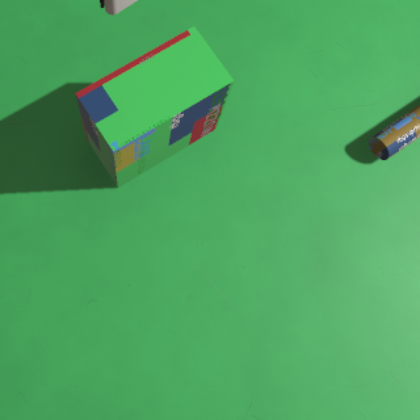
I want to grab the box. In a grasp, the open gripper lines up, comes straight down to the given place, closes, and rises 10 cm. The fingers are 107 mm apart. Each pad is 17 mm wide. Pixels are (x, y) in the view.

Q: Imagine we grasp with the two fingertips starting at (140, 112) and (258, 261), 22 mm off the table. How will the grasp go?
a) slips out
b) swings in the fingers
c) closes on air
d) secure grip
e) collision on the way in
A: e
